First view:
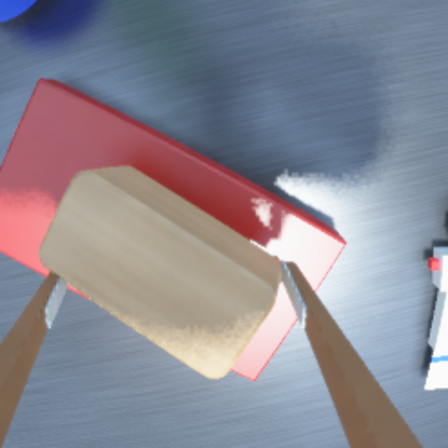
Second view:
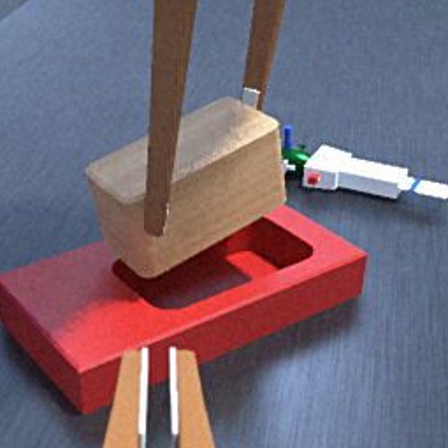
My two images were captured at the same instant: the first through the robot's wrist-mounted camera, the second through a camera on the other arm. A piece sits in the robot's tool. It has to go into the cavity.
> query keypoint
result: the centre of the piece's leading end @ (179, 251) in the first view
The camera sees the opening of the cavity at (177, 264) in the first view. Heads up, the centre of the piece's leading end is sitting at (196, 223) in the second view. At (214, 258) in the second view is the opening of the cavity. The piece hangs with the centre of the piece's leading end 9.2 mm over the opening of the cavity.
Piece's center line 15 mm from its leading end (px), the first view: (163, 264)
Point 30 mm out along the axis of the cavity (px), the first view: (167, 307)
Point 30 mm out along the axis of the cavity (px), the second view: (217, 163)
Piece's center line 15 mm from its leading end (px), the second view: (188, 180)
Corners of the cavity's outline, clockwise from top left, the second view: (102, 264), (255, 210), (324, 252), (163, 316)
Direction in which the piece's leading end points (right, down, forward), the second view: [0.19, 0.73, 0.66]
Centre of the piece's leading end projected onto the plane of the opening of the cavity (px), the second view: (196, 250)
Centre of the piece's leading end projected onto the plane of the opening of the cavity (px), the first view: (182, 241)

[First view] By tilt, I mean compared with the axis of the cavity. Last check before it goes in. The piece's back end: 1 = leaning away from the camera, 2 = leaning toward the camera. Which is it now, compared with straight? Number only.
2

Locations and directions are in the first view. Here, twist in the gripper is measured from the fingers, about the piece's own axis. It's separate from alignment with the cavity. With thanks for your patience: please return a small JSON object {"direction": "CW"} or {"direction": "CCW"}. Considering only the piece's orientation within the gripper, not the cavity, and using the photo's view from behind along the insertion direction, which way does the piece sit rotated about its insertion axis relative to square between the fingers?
{"direction": "CW"}

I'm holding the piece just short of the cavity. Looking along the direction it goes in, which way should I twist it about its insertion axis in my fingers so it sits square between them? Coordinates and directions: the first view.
Counterclockwise

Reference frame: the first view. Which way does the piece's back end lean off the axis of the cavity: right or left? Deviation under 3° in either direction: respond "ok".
Left

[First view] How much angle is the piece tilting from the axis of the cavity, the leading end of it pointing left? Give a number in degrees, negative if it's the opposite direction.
-12

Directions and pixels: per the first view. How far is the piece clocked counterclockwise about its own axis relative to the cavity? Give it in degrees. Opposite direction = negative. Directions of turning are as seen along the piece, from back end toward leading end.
-2

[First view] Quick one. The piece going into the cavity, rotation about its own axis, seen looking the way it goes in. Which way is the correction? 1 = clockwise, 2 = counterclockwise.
2

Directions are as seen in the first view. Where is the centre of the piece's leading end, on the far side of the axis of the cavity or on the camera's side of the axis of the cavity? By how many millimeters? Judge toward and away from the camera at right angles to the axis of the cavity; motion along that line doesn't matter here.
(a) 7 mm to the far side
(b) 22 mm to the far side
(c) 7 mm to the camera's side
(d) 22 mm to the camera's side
c

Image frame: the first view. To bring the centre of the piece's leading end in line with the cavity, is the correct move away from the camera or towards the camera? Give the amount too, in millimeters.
7 mm away

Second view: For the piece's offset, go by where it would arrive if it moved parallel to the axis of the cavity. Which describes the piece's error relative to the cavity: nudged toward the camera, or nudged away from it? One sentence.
It's nudged away from the camera.

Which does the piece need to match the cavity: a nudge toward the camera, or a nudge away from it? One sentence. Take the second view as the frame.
It needs a nudge toward the camera.
